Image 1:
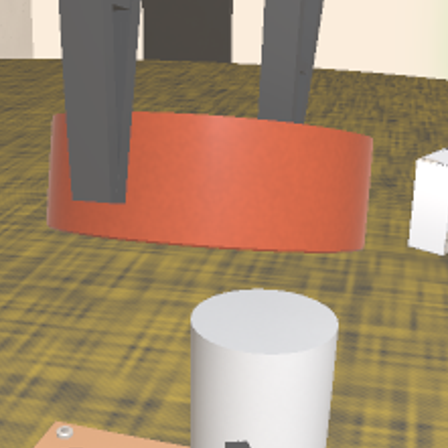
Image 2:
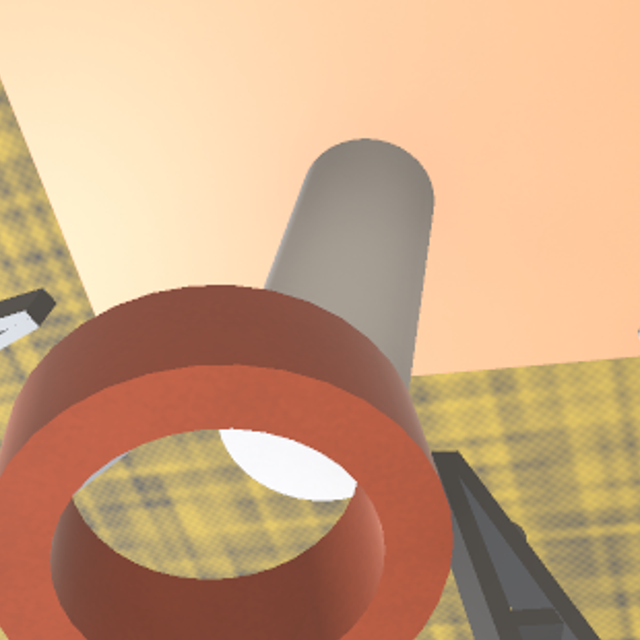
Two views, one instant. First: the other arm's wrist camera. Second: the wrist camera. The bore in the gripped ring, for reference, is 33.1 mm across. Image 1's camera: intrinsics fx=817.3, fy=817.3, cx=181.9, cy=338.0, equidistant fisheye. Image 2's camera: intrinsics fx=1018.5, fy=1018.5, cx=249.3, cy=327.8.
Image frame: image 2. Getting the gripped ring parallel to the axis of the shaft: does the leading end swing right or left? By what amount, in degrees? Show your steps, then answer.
Leading end at [214, 468]
10 mm back along its center line: [217, 527]
If it were straight, that would be at [192, 532]
The difference has a component of 22.9 px right
At about 9.59 px/mm, that's 22.9 / 9.59 = 2.4 mm
Its rear end leans asin(2.4 / 10) = 14° that way, so its leading end points left
Final answer: Right, 14°

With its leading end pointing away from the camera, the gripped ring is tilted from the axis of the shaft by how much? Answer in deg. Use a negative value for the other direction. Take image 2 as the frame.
9

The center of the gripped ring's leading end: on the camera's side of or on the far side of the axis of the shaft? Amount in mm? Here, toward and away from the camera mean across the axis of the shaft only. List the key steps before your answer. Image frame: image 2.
Image 2: leading end at [214, 468], shaft at [308, 431]
Image 1: leading end at [205, 233], shaft at [264, 319]
Let g be the gap along the axis, d the offset away from image 2's camera, and s the offset to the right in image 2
s ≈ -9.4 mm
In image 2 it looks 6.7 mm out along the axis: 0.66 g + 0.75 d + 0.04 s = 6.7
In image 1 it looks 12.1 mm out along the axis: 0.9 g - 0.28 d + 0.34 s = 12.1
Solving: g = 15.6 mm, d = -4.3 mm
Final answer: Camera's side, 4.3 mm

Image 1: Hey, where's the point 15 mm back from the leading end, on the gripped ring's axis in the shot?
[212, 132]

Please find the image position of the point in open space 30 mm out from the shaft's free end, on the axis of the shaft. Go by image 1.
[272, 134]

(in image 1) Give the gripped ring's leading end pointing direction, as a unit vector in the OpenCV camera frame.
[-0.07, 0.98, 0.20]

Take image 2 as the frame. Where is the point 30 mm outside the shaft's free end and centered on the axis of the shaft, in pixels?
[261, 616]

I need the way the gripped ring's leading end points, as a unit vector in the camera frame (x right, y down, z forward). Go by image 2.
[-0.06, -0.49, 0.87]

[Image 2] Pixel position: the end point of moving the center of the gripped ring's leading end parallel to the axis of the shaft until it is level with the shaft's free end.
[244, 384]

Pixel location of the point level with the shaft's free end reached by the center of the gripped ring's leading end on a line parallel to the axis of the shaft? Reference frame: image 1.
[204, 329]

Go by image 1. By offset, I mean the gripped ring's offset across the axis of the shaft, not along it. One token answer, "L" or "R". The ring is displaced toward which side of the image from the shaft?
L

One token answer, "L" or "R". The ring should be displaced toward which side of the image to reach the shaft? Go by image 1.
R
